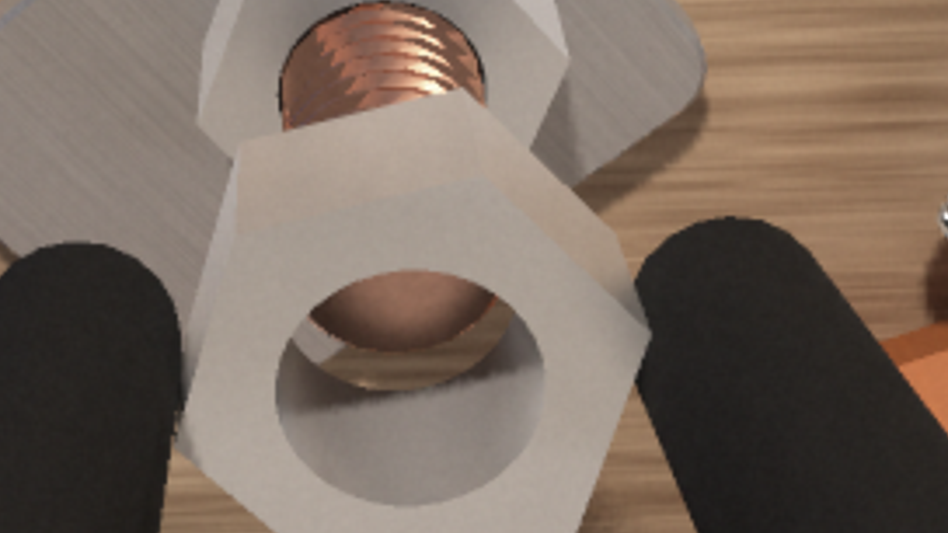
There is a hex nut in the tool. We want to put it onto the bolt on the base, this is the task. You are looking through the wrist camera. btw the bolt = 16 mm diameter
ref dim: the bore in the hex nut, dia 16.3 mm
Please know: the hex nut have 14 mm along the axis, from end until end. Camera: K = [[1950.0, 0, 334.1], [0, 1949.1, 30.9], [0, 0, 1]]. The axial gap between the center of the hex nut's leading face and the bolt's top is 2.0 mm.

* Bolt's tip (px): (396, 265)
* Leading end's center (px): (398, 284)
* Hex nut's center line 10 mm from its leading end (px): (407, 360)
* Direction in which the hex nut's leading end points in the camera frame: [-0.03, -0.35, 0.94]
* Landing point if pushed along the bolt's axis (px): (396, 266)

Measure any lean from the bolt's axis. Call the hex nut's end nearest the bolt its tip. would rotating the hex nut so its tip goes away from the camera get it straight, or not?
no

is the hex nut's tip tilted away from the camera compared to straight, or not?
yes

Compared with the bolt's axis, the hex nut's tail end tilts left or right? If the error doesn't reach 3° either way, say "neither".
neither

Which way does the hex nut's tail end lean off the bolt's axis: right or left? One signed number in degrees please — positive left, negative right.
-1
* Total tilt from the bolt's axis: 7°
